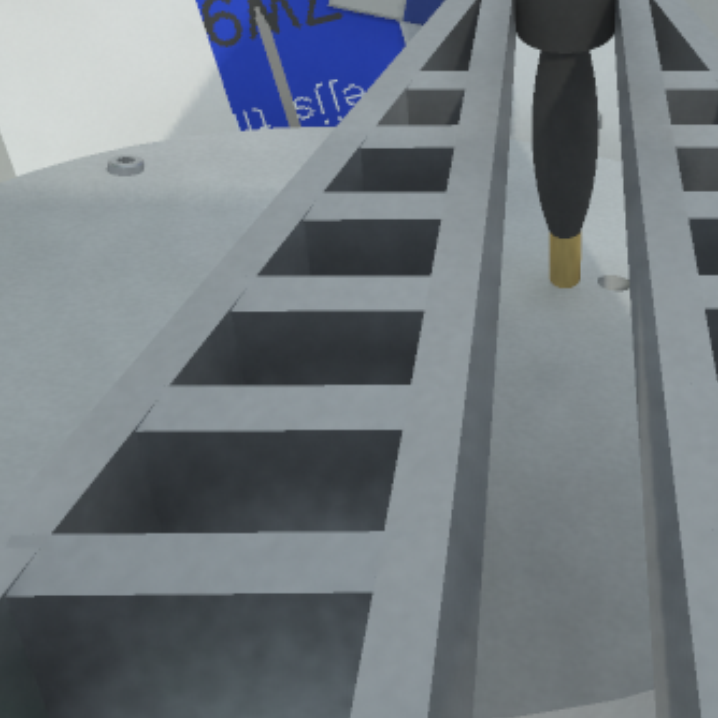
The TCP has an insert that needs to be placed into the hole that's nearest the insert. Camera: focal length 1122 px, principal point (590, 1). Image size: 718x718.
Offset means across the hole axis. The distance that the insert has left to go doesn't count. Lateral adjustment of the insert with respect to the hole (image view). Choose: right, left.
Right
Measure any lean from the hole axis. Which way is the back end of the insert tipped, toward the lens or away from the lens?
Toward the lens
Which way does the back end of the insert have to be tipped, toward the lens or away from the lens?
Away from the lens
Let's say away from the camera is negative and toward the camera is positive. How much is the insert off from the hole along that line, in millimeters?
+2.0 mm
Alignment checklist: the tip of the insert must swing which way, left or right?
left
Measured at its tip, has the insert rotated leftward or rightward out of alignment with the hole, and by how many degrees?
Rightward, 4.9°
